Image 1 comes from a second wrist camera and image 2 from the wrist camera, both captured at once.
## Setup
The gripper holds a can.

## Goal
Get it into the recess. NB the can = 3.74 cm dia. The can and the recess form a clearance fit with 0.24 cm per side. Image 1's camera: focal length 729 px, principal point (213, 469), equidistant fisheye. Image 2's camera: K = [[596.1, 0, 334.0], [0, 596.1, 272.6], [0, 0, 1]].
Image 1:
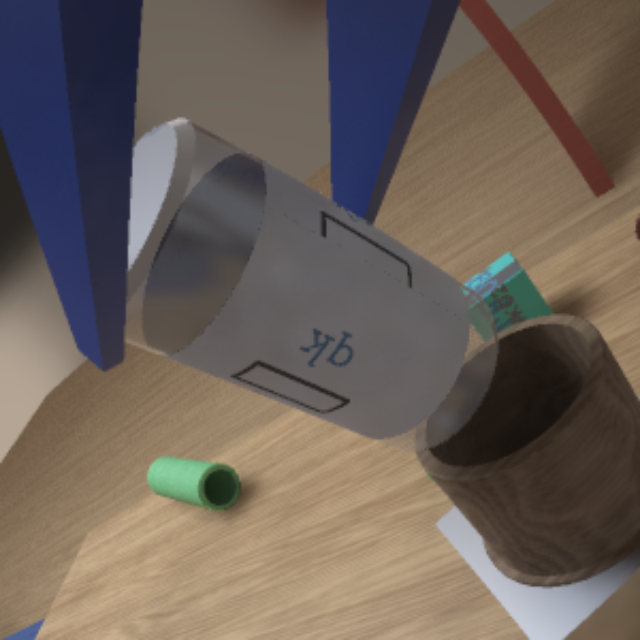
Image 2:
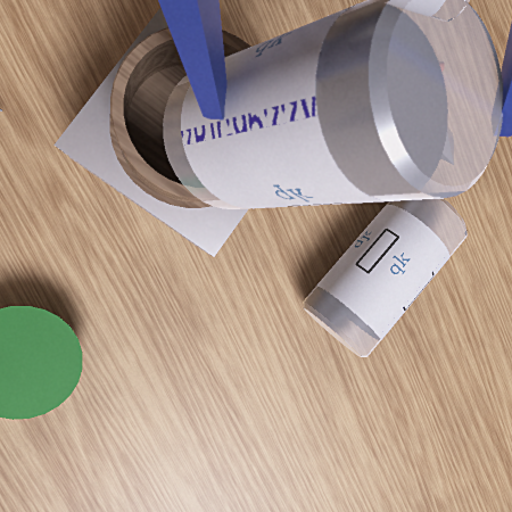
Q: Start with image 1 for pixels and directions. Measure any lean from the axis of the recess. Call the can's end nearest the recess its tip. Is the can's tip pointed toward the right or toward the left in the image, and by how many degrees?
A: Toward the right, 16°
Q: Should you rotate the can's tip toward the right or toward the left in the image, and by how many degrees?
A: Toward the left, 16°
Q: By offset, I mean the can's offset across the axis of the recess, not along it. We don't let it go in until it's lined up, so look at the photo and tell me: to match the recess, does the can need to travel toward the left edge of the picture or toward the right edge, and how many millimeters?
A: Toward the right edge, 10 mm
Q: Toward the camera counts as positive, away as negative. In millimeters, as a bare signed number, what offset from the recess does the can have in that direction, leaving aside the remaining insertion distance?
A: -3
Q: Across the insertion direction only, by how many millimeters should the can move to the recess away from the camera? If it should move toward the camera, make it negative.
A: -3 mm
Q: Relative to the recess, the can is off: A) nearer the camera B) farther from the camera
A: B
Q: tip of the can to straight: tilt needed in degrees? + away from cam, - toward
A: -19°
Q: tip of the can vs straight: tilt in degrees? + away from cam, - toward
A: +19°
